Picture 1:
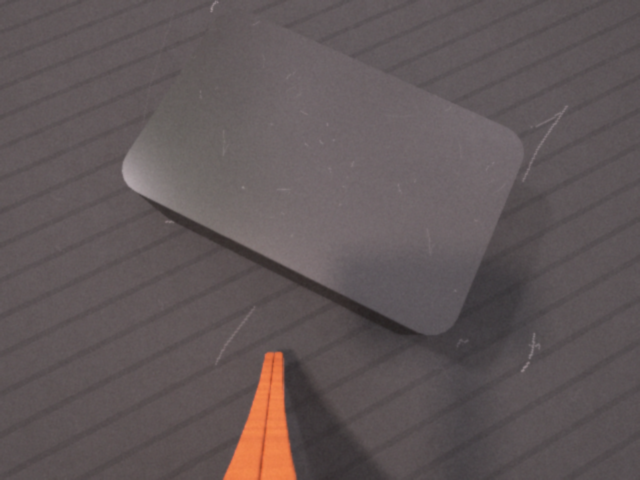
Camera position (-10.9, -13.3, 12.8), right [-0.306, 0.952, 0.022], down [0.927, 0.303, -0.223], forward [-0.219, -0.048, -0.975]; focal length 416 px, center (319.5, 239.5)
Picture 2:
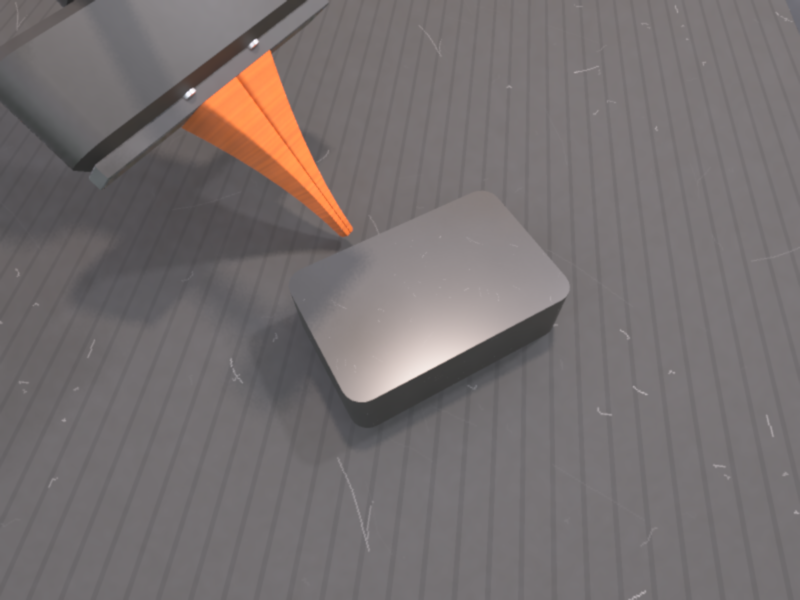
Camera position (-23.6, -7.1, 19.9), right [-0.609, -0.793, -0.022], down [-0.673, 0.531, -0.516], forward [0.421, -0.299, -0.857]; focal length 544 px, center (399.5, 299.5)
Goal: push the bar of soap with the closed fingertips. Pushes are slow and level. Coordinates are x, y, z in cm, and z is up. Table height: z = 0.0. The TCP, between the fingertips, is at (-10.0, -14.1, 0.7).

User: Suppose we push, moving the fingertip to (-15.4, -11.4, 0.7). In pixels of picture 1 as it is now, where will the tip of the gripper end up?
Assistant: (414, 210)

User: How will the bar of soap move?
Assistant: It slides, and turns counterclockwise by about 35° (seen from above).

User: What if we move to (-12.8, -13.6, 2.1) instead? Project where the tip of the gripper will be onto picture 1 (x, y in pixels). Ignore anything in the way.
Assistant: (320, 262)
